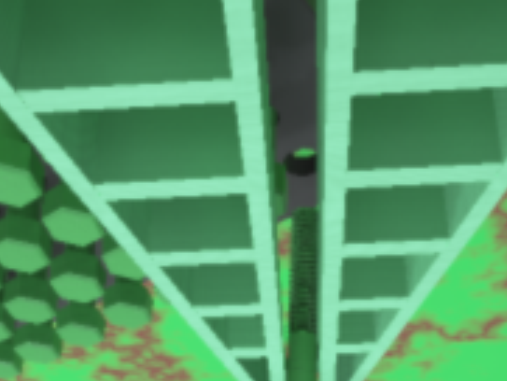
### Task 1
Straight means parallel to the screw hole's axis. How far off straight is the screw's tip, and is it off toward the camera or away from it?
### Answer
10°, toward the camera

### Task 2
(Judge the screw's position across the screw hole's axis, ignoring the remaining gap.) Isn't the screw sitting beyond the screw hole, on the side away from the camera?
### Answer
Yes

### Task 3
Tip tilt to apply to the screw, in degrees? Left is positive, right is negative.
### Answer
+2°

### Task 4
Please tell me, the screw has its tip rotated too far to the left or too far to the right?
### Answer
Too far to the right.
